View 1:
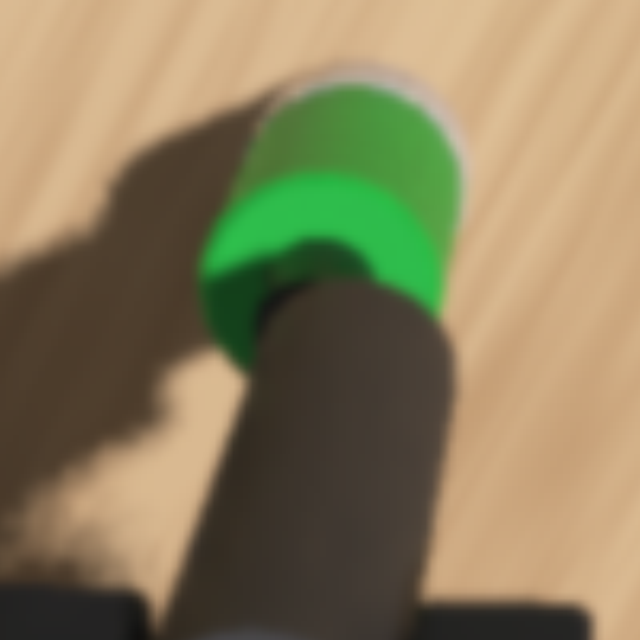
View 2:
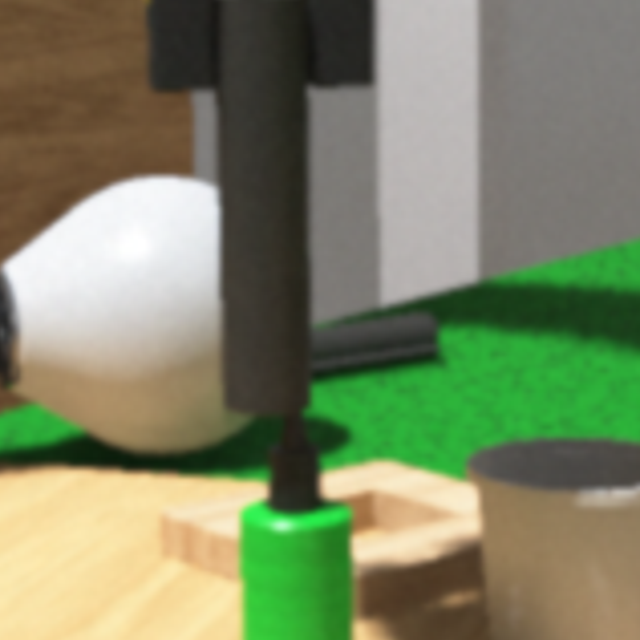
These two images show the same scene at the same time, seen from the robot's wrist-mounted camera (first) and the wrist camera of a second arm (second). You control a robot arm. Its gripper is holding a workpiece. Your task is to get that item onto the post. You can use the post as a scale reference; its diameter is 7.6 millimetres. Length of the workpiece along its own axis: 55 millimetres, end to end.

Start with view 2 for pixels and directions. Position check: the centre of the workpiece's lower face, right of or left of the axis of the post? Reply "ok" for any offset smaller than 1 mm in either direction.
left
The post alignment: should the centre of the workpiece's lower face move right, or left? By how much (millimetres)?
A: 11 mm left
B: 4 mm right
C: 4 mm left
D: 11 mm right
B
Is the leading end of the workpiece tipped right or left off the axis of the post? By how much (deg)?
0°
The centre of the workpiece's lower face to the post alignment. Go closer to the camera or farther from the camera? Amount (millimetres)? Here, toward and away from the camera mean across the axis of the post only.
0 mm
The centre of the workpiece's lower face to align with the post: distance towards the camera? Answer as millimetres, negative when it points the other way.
0
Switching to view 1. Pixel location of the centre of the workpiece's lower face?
(357, 374)
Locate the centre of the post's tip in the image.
(298, 361)
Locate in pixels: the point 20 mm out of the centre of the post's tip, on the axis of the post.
(262, 475)
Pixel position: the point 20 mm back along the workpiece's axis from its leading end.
(326, 489)
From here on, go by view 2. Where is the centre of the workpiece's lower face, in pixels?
(267, 406)
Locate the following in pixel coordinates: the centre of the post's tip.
(294, 406)
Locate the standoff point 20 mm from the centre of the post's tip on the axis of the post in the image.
(291, 257)
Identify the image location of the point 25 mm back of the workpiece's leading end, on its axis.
(264, 219)
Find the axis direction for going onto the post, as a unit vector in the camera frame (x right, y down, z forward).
[0.01, 0.95, 0.30]
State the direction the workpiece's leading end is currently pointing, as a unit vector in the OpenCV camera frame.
[0.01, 0.95, 0.30]
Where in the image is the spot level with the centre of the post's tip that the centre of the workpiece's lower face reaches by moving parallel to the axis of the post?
(267, 407)
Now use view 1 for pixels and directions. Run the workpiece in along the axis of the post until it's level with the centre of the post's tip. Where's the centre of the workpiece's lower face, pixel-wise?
(357, 373)
